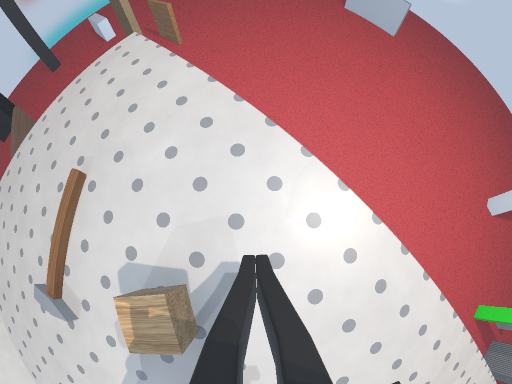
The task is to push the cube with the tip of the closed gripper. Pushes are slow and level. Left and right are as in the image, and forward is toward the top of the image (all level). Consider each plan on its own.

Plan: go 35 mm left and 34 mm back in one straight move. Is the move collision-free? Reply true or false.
true

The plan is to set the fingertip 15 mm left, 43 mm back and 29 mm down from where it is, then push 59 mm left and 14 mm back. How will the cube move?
It slides, and turns clockwise by about 35° (seen from above).

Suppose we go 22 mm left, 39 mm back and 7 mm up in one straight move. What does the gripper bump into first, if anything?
Nothing

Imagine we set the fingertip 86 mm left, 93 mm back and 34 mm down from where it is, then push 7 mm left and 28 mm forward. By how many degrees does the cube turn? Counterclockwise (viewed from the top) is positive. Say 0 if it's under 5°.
-21

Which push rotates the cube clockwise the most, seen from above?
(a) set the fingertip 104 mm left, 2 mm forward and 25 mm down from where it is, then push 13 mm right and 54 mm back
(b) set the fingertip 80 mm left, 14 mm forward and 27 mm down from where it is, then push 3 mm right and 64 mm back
(b)

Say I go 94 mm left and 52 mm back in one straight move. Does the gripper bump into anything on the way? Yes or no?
Yes

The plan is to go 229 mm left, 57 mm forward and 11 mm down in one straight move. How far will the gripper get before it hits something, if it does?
All the way
